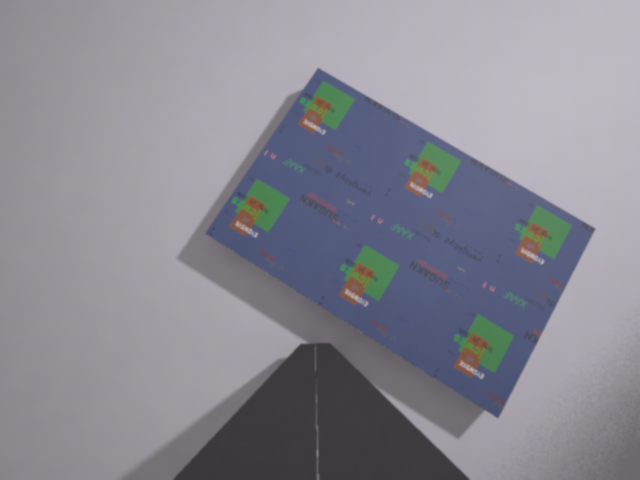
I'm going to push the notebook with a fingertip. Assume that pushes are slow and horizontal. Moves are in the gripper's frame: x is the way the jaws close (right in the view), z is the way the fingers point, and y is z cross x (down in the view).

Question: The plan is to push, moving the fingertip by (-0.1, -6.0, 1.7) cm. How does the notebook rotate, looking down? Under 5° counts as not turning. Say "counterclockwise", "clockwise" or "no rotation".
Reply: clockwise
